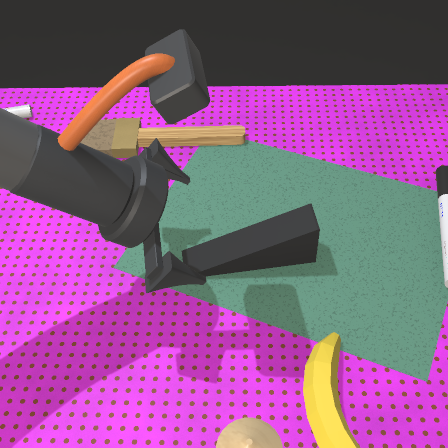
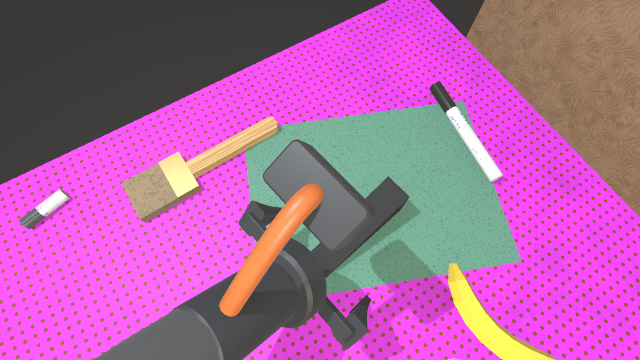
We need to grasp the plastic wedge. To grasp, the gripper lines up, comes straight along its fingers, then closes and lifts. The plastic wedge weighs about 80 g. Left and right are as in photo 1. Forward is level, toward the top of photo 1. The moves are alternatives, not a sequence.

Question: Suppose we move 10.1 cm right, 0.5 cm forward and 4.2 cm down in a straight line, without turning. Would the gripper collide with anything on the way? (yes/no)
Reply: yes

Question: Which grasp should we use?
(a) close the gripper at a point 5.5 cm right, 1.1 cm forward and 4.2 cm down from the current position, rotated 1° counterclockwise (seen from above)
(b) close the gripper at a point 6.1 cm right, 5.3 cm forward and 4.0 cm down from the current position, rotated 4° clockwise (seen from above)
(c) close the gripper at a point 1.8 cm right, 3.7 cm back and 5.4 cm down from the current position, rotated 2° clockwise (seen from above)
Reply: (a)

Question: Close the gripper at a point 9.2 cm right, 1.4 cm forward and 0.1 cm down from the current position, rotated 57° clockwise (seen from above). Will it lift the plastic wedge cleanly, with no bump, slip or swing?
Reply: No

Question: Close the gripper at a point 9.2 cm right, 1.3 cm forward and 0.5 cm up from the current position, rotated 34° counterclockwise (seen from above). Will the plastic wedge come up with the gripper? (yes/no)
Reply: no

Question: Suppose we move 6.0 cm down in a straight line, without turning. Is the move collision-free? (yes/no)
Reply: no

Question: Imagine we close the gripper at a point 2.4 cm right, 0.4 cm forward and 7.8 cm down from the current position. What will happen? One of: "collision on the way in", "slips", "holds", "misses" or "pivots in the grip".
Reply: collision on the way in
